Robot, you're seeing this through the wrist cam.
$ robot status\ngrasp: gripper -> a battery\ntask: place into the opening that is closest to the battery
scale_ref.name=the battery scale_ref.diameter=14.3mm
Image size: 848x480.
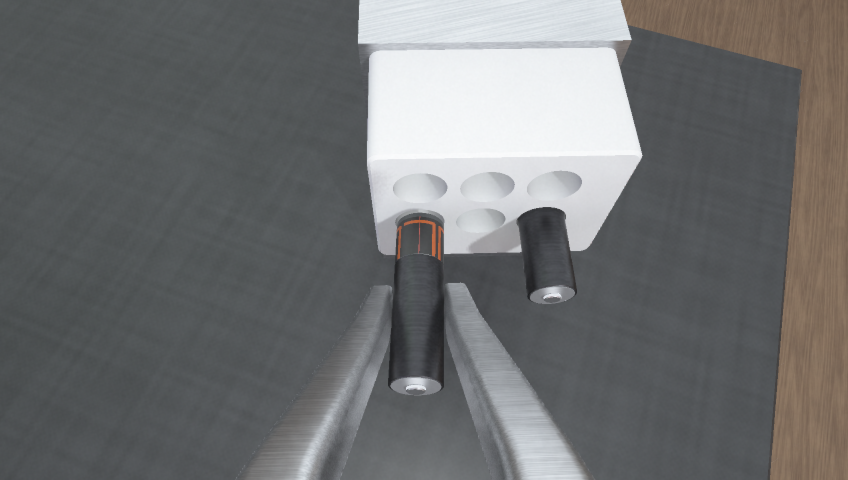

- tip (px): (420, 225)
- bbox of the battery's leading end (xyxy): [397, 211, 443, 238]
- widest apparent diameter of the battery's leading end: 47 px
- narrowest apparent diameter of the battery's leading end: 27 px
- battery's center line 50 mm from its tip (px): (415, 387)
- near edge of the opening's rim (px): (419, 209)
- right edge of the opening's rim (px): (444, 221)
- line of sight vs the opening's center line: 60°
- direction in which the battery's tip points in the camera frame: [0.02, -0.83, 0.55]
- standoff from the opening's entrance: 3.0 mm
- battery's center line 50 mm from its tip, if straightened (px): (425, 392)
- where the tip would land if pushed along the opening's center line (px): (420, 217)

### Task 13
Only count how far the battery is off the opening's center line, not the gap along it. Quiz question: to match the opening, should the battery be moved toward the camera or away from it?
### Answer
Away from it

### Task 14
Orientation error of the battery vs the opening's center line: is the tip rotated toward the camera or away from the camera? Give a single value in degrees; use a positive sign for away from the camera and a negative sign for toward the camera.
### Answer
6

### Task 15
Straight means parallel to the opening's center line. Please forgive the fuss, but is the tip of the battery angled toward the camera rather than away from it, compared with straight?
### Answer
No

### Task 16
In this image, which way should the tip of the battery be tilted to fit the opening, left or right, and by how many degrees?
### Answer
Left, 3 degrees

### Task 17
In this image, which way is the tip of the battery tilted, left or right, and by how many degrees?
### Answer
Right, 3 degrees
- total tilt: 7°
